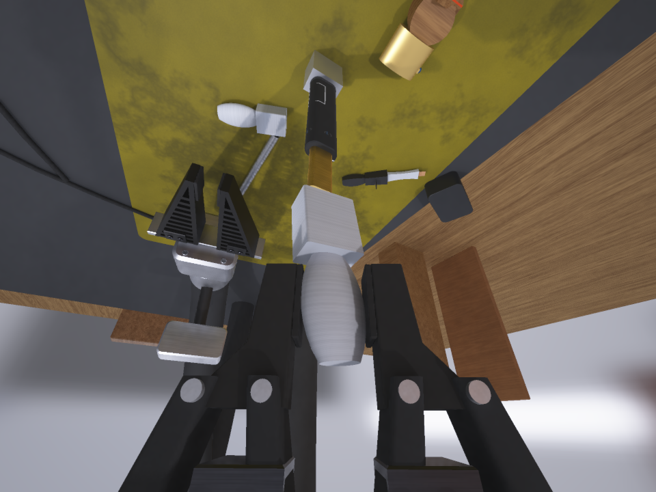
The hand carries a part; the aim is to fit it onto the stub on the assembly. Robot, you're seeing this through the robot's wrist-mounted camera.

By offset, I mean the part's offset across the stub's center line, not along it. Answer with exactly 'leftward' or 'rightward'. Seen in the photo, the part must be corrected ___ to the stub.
leftward
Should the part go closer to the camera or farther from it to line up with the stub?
Farther
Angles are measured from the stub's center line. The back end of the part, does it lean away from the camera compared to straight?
No
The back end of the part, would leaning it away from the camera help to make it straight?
Yes
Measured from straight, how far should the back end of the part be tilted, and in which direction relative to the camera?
2°, away from the camera
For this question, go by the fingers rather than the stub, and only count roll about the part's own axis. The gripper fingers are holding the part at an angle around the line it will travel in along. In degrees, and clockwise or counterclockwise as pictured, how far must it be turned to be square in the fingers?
28 degrees, counterclockwise
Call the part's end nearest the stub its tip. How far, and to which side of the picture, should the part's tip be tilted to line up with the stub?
6° to the right
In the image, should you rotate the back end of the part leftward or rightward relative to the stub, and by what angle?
Leftward, 6°
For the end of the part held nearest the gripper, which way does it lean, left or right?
right
